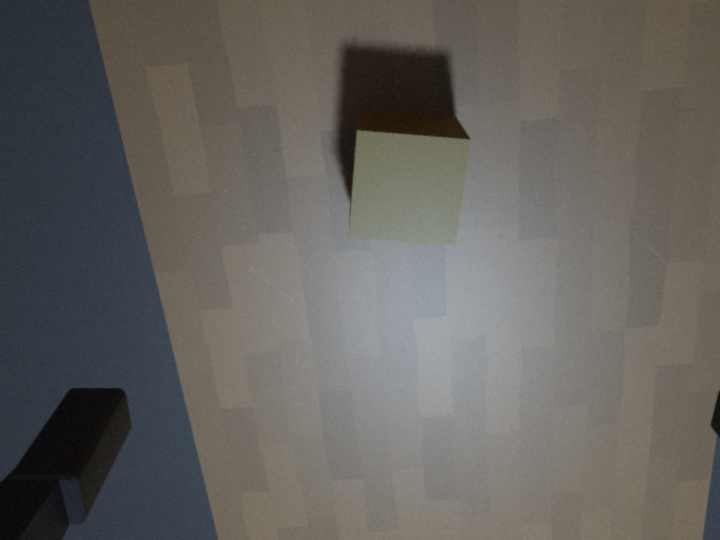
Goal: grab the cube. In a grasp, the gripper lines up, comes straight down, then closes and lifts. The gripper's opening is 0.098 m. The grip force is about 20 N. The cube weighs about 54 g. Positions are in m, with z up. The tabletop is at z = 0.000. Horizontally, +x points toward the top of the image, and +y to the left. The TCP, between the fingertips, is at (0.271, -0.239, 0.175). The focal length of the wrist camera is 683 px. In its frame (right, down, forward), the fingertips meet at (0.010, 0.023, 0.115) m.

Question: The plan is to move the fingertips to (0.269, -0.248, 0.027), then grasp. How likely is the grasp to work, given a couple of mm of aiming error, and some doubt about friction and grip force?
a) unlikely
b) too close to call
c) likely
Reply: c

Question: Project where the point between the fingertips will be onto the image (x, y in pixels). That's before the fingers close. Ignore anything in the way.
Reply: (413, 174)
